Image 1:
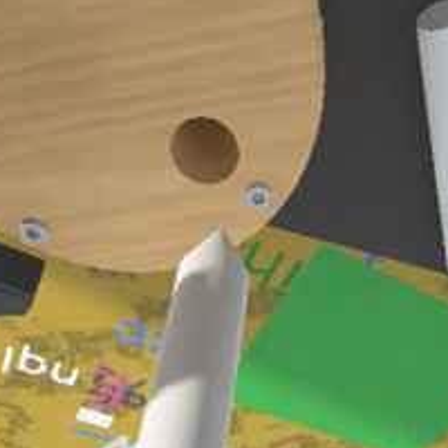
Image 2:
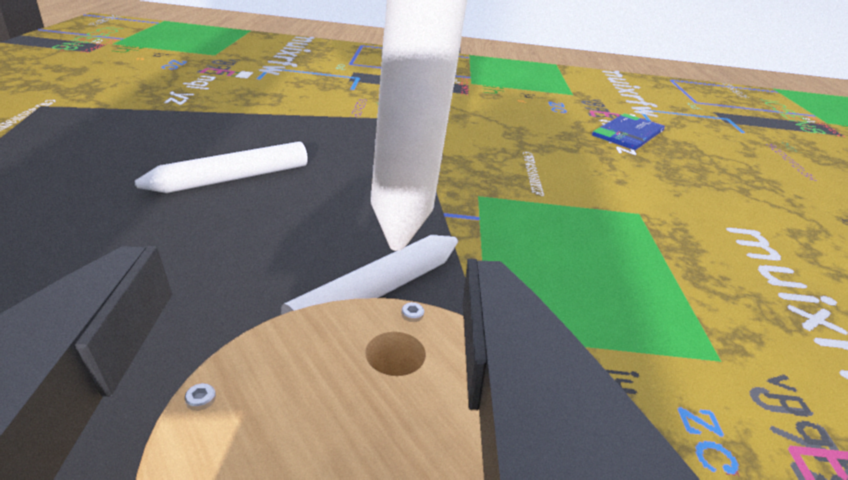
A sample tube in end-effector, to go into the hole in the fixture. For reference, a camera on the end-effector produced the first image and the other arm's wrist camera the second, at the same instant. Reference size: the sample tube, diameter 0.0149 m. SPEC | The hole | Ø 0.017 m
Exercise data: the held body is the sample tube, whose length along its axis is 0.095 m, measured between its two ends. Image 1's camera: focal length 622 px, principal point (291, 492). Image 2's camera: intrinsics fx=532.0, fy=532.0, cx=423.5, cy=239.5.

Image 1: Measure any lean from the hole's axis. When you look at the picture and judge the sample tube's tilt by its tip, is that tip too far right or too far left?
The tip is too far right.
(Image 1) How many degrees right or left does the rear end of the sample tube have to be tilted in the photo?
5° right.
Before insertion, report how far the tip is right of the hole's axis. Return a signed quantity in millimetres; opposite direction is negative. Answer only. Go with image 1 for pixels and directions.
5.2
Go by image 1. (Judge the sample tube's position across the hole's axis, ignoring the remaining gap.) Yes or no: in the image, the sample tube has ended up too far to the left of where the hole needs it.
No
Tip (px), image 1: (221, 238)
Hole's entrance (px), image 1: (205, 152)
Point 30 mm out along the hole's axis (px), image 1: (198, 228)
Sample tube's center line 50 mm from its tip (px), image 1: (188, 415)
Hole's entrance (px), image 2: (395, 352)
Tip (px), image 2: (397, 246)
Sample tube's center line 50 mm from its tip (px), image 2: (421, 48)
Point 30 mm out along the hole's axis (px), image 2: (403, 267)
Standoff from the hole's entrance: 32.9 mm
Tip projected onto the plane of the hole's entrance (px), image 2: (389, 340)
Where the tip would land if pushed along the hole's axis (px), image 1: (226, 153)
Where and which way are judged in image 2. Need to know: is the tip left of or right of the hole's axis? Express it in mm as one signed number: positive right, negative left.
-2.1
